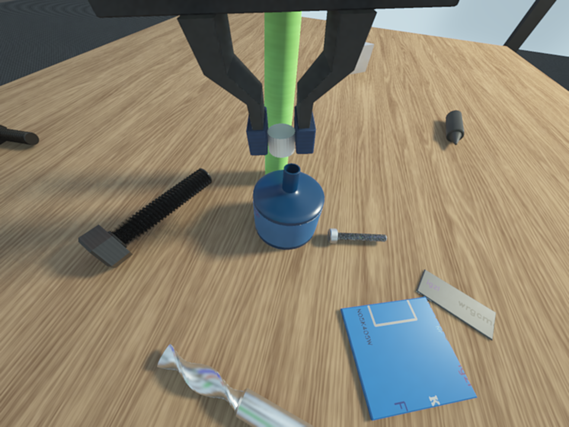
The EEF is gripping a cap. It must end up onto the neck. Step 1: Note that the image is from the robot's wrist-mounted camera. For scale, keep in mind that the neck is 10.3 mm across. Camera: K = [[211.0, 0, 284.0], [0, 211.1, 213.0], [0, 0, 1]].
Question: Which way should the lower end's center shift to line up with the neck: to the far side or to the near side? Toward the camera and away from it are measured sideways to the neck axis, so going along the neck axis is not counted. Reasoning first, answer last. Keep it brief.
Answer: Lower end at (281, 149), neck at (292, 168)
Gap along the axis ≈ 7.0 mm
Pushed straight on, it lands at (281, 158)
Its miss has a component of 8.5 px to the far side
Scale that way ≈ 1.07 px/mm
Offset = 8.5 / 1.07 = 7.9 mm
Answer: near side
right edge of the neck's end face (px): (300, 169)
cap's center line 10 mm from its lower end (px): (281, 134)
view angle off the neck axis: 49°
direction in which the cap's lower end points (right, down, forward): [0.02, 0.59, 0.80]
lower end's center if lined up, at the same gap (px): (293, 159)
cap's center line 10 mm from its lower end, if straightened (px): (282, 134)
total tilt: 5°
